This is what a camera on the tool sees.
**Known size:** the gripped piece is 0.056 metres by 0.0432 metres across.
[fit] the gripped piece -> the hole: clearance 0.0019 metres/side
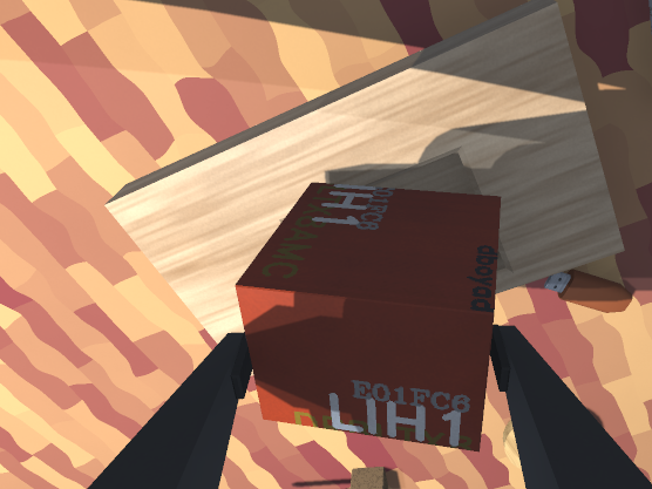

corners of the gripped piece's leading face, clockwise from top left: [311, 181], [501, 195], [489, 314], [323, 296]
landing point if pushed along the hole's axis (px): [404, 231]
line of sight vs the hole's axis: 32°
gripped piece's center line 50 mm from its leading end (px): [366, 364]
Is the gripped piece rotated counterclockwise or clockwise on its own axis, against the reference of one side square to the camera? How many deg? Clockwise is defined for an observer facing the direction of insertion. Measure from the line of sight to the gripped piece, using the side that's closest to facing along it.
counterclockwise, 15°
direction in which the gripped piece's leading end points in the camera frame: [0.18, -0.52, 0.84]
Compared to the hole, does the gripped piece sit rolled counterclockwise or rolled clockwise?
clockwise
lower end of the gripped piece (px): [404, 250]
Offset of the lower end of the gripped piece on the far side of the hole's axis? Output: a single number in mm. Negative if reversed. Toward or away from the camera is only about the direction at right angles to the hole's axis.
-6.1
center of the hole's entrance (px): [399, 247]
